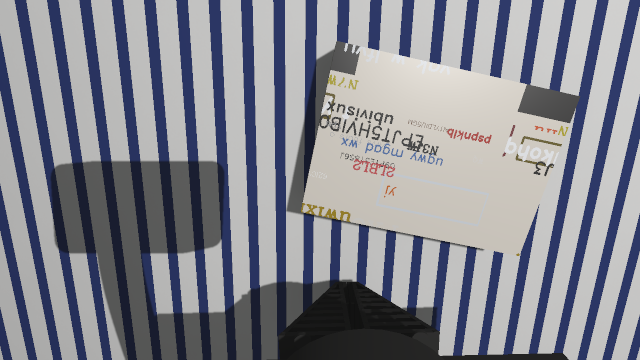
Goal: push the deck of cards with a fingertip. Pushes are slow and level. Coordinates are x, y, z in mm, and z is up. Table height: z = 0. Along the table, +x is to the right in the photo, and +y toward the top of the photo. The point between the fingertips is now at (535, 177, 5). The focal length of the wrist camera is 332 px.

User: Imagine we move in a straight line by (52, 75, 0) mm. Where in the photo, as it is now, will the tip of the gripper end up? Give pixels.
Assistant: (475, 135)

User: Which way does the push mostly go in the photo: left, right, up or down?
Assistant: up

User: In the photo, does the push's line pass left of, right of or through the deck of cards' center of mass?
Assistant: Right of it

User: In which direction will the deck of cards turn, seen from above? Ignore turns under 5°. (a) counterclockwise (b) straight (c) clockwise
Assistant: a
